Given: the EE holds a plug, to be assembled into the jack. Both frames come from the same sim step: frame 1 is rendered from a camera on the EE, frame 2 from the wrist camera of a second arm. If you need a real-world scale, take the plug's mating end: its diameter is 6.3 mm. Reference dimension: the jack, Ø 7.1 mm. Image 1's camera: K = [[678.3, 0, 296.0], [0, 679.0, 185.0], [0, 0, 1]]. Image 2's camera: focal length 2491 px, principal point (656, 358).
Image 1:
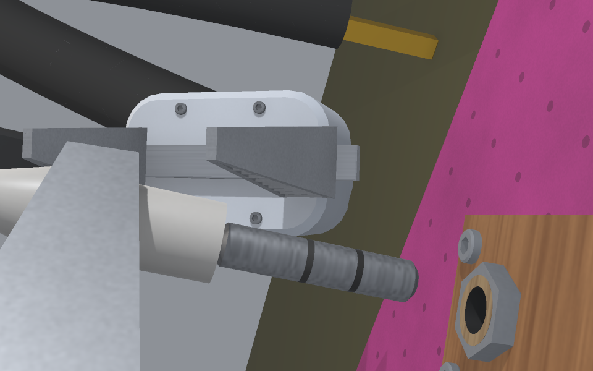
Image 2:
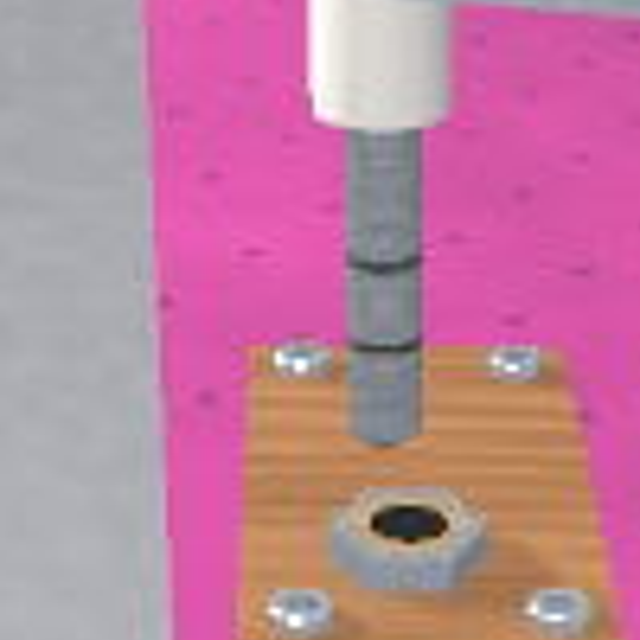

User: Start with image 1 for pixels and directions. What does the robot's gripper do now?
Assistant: Swing the plug's tail end 2° further from the camera, pivoting on its leading end. Move the plug 3 mm toward the bottom of the picture and 2 mm nearer to the camera. Then guide it straight in.

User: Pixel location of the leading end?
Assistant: (412, 282)

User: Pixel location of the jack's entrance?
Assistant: (475, 310)

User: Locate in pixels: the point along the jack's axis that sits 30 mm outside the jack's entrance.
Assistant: (280, 278)

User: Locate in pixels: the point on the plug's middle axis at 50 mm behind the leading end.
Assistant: (72, 213)

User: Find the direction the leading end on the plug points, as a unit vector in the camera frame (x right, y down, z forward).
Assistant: [0.96, 0.22, 0.20]

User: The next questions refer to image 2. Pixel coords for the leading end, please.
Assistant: (385, 436)

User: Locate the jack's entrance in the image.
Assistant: (408, 523)

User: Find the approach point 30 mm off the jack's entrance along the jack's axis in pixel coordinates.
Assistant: (419, 215)

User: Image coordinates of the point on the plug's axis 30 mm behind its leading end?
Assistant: (382, 108)

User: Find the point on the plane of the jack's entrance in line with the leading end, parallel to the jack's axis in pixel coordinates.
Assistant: (382, 534)

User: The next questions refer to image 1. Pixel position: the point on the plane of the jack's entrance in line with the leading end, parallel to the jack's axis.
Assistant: (472, 292)

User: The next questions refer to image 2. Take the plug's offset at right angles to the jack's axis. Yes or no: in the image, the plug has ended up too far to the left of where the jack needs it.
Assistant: Yes

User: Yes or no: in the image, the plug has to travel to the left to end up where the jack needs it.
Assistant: No
